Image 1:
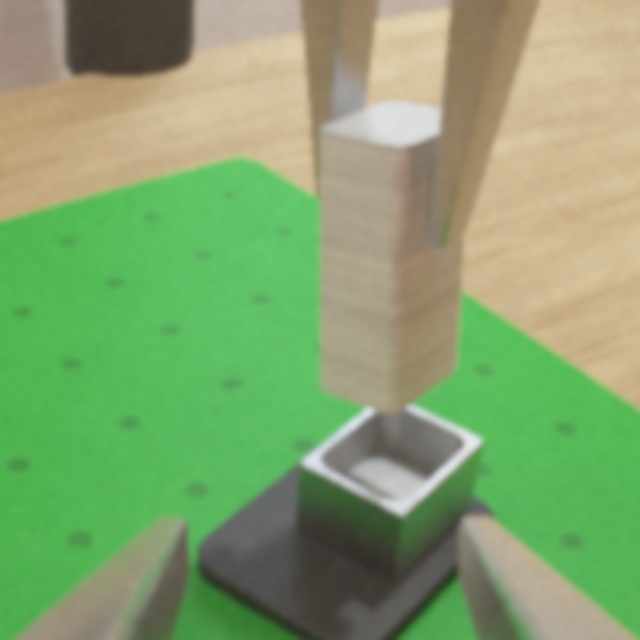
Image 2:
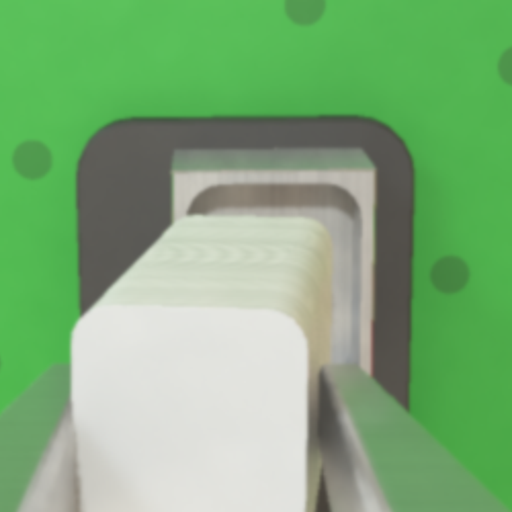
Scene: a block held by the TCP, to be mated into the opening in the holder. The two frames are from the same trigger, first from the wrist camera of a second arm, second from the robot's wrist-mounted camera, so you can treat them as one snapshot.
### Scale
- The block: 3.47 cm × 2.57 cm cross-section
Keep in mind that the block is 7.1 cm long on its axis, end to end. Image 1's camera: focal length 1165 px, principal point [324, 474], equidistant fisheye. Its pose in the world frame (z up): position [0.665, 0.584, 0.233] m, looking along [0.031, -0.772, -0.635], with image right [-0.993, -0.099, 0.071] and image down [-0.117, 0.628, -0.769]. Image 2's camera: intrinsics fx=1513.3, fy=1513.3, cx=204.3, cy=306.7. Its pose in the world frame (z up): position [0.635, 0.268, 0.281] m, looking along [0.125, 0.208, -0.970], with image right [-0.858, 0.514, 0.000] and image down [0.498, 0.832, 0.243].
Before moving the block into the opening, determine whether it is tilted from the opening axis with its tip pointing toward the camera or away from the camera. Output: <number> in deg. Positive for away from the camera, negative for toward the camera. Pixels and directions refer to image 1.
-5.8
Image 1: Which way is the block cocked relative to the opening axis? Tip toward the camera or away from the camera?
Toward
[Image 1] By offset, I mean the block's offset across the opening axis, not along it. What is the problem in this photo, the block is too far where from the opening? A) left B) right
A
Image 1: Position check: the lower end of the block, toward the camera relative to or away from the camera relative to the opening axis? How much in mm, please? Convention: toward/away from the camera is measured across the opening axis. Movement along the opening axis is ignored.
2.9 mm away
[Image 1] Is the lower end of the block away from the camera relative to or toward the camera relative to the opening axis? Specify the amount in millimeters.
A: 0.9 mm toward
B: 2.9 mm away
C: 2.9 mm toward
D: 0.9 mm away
B
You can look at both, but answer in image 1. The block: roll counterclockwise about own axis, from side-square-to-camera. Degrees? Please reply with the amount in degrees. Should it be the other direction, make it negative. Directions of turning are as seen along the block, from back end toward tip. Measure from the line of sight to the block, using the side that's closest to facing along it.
-32.6
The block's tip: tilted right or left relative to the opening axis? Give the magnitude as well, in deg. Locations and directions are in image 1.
4.6° right
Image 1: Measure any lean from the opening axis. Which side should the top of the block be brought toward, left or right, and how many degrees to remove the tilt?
Right, 4.6°
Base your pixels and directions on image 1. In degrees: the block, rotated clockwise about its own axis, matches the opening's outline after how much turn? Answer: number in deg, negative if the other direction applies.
-0.6
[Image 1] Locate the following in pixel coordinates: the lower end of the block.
[389, 377]
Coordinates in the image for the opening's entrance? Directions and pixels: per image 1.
[394, 450]
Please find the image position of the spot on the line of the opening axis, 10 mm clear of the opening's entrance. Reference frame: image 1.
[398, 422]
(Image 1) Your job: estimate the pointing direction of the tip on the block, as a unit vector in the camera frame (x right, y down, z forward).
[0.00, 0.84, 0.55]
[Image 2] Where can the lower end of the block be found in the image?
[248, 327]
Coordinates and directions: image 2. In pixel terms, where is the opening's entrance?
[273, 296]
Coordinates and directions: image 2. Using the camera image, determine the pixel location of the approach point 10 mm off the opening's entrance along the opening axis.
[276, 310]
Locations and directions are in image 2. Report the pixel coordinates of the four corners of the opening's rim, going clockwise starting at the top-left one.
[184, 184], [362, 182], [359, 404], [187, 405]
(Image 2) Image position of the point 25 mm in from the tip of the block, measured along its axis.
[231, 364]
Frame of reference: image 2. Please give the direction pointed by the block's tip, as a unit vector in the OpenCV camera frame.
[0.12, -0.20, 0.97]
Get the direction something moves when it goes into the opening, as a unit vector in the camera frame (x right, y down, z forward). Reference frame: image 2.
[0.00, -0.24, 0.97]
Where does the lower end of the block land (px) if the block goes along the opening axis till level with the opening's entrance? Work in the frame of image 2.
[244, 293]
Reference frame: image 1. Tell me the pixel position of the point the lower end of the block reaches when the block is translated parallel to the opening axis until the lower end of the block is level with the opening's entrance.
[381, 442]
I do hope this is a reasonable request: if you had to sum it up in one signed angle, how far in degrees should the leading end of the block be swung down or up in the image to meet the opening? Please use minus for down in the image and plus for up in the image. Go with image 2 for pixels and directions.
+2.7°
